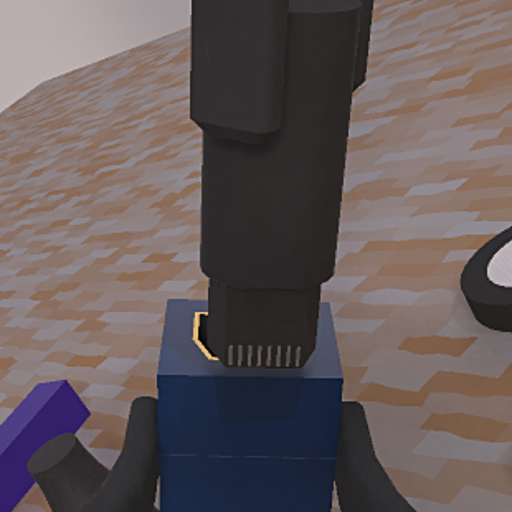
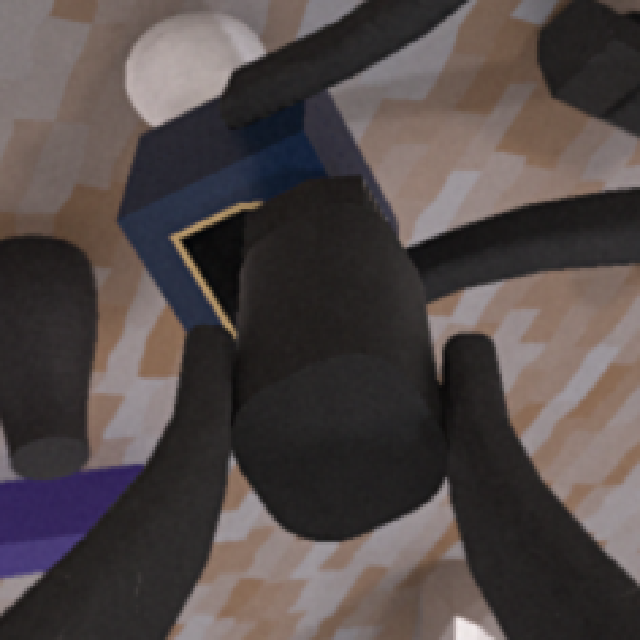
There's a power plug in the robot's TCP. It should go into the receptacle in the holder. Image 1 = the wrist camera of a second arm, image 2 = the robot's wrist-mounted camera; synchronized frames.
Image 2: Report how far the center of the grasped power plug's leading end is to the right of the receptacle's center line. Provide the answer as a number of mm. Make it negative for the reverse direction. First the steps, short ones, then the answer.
Tip at [330, 238], receptacle at [262, 267]
Gap along the axis ≈ 4.3 mm
Pushed straight in, it lands at [330, 223]
Its miss has a component of 65.8 px right
Scale that way ≈ 7.71 px/mm
Offset = 65.8 / 7.71 = 8.5 mm
So: 8.5
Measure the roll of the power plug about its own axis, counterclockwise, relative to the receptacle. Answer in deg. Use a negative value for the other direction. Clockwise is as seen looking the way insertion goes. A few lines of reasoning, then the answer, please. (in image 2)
Across its tip, its midline runs from [278, 264] to [382, 211]
Matched to the receptacle, that would run from [277, 263] to [383, 212]
So it's rolled about 1° counterclockwise
So: 1
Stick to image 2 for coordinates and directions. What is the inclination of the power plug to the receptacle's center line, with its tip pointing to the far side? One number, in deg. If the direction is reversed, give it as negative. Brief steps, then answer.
Tip at [330, 238]
50 mm back along its center line: [340, 442]
If it were straight, that would be at [328, 454]
The difference has a component of 12.2 px to the near side
At about 8.48 px/mm, that's 12.2 / 8.48 = 1.4 mm
Its back end leans asin(1.4 / 50) = 2° that way, so its tip points to the far side
So: 2
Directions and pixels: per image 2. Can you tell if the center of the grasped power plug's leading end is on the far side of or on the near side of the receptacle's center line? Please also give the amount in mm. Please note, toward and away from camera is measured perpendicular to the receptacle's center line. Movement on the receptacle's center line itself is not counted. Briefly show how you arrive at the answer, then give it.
Image 2: tip at [330, 238], receptacle at [262, 267]
Image 1: tip at [261, 343], receptacle at [249, 335]
Let g be the gap along the axis, d the offset away from image 2's camera, and s the offset to the right in image 2
s ≈ 8.5 mm
In image 2 it looks -4.5 mm out along the axis: 0.45 g + 0.89 d - 0.04 s = -4.5
In image 1 it looks -1.2 mm out along the axis: 0.89 g + 0.22 d - 0.41 s = -1.2
Solving: g = 4.3 mm, d = -6.8 mm
So: Near side, 6.8 mm
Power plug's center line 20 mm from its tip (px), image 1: [268, 225]
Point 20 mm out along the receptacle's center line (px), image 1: [253, 223]
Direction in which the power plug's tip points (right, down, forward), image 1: [-0.03, 0.84, 0.54]
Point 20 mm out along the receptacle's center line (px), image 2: [255, 342]
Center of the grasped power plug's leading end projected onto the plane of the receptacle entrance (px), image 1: [260, 367]
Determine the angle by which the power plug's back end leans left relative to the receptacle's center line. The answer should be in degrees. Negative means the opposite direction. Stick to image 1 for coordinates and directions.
-1
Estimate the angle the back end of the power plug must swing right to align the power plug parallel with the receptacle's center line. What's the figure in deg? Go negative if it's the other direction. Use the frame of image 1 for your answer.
-1
